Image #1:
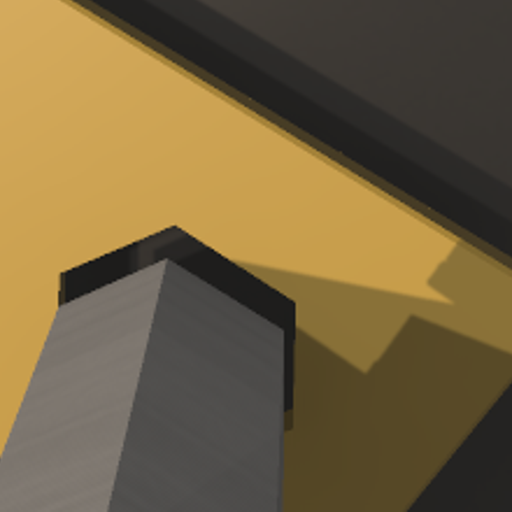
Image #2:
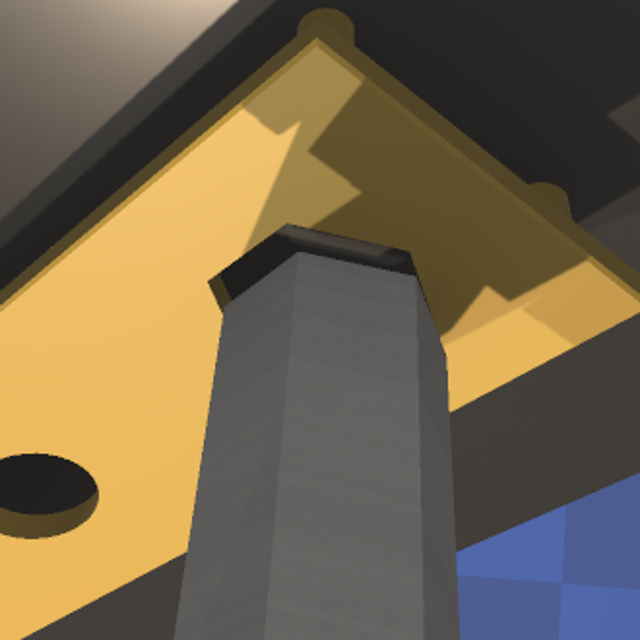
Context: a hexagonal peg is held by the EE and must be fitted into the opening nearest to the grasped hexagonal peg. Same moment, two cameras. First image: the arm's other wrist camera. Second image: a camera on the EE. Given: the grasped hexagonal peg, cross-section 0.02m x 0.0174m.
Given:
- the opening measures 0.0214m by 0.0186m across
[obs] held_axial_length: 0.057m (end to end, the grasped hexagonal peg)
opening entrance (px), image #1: [173, 349]
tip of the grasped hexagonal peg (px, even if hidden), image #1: [169, 373]
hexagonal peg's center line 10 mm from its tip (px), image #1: [157, 436]
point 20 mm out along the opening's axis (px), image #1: [147, 480]
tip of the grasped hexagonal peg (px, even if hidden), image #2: [334, 326]
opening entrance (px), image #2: [321, 308]
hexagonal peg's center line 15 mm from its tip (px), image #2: [327, 461]
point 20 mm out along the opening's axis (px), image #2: [310, 490]
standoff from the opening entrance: 1.7 mm
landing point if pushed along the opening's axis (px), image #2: [335, 312]
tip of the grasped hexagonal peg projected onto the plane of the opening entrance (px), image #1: [171, 364]
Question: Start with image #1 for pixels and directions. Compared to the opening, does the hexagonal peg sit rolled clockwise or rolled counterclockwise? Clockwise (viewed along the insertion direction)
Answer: counterclockwise
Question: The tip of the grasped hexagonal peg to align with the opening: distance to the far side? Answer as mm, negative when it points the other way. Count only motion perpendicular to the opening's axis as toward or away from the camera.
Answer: -1.3
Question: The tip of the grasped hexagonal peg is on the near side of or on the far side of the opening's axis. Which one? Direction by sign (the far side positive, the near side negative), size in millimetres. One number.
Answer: 1.3
